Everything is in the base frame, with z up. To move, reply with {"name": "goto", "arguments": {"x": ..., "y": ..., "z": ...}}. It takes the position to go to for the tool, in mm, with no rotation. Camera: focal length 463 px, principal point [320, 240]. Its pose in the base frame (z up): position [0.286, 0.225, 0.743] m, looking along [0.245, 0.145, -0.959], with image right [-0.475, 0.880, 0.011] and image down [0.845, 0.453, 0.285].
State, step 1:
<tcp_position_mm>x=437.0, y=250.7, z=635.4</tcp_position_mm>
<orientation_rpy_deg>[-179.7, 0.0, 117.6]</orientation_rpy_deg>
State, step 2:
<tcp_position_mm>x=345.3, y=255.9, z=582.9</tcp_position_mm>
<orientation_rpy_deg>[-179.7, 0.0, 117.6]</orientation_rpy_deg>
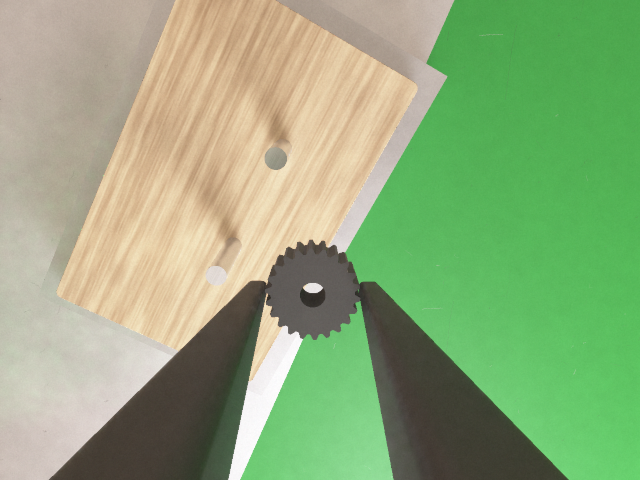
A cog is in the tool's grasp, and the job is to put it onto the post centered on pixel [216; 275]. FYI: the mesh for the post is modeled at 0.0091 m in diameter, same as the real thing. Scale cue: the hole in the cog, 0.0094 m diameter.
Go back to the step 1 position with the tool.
{"name": "goto", "arguments": {"x": 437.0, "y": 250.7, "z": 635.4}}
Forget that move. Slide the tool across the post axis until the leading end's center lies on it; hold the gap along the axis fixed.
{"name": "goto", "arguments": {"x": 368.3, "y": 220.6, "z": 582.9}}
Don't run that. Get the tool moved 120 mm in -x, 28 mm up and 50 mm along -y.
{"name": "goto", "arguments": {"x": 225.3, "y": 205.9, "z": 610.9}}
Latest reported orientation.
[-179.7, 0.0, 117.6]
